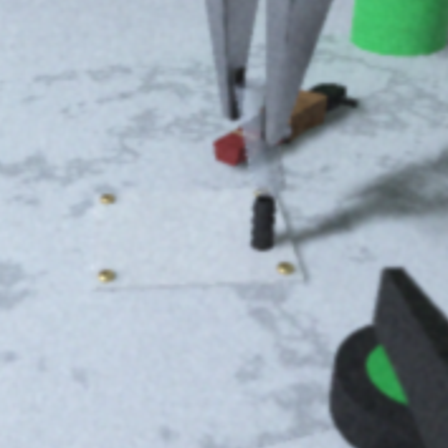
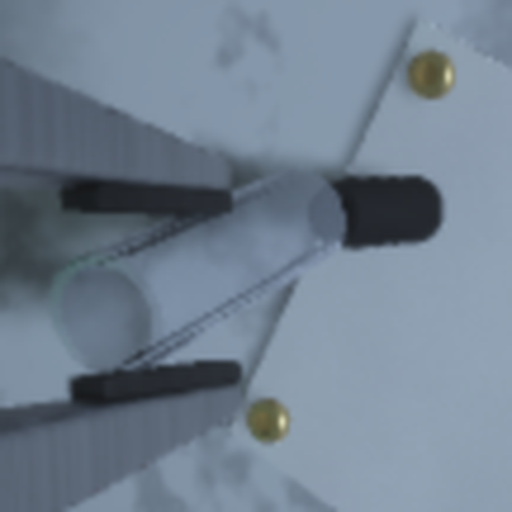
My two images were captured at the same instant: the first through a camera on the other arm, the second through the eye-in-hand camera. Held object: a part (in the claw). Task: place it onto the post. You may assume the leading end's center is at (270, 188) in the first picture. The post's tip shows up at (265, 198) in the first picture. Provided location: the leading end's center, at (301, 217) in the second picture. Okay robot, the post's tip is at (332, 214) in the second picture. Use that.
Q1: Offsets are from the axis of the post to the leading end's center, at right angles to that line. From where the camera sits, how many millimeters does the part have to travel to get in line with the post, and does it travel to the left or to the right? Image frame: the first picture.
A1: 1.6 mm, to the left

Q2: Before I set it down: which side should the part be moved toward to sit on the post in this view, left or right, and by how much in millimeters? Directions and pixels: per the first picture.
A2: Left, 1.6 millimeters

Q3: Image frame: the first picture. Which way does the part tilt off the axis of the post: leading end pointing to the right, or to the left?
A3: Right

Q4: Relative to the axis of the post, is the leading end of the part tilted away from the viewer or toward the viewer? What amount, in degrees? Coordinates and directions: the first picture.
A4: Toward, 3.9 degrees

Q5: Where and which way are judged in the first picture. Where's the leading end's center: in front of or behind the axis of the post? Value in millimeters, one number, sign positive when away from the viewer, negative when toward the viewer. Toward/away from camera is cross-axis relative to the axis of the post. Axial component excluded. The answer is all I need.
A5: 1.6
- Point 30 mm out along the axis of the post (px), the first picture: (270, 121)
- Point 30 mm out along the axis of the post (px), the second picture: (166, 225)
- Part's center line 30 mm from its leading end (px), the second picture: (162, 288)
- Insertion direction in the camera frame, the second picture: [0.39, -0.09, 0.92]
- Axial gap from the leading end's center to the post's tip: 3.2 mm
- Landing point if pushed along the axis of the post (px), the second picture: (316, 216)
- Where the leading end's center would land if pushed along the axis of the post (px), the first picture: (269, 196)
